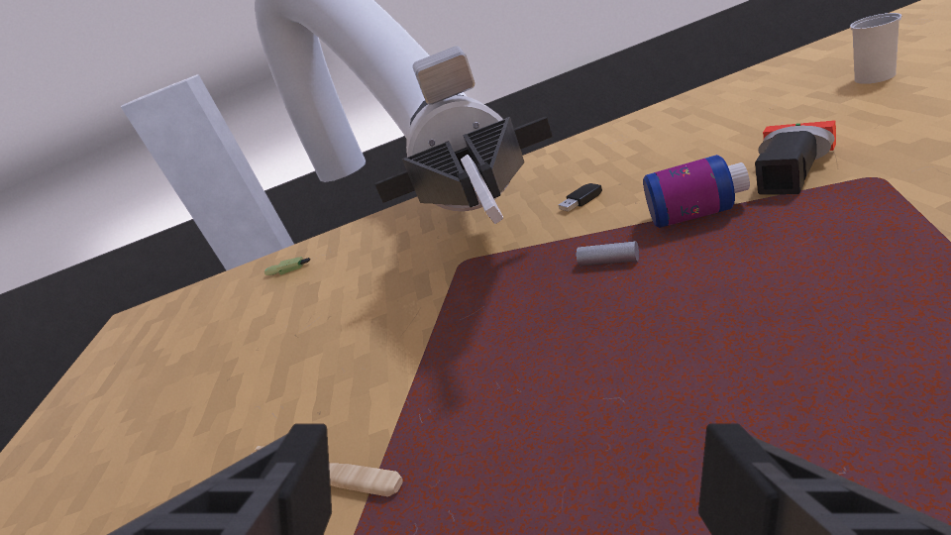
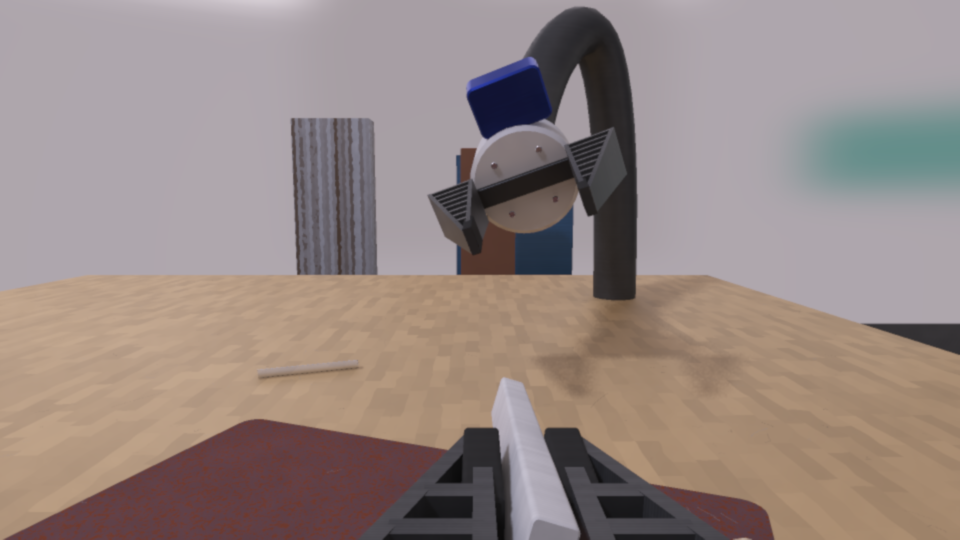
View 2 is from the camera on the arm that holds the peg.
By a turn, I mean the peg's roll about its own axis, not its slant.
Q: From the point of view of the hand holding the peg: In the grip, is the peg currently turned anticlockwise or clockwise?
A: clockwise
